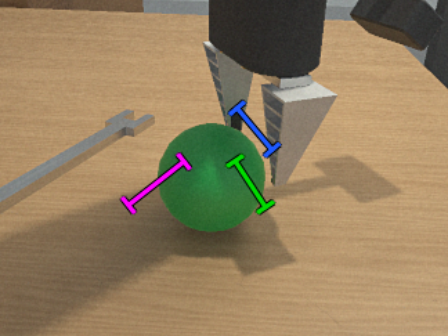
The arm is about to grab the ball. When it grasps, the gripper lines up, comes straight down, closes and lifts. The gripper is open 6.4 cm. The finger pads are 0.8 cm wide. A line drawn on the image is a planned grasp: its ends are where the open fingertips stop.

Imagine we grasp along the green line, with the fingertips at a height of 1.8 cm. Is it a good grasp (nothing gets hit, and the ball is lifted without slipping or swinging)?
No
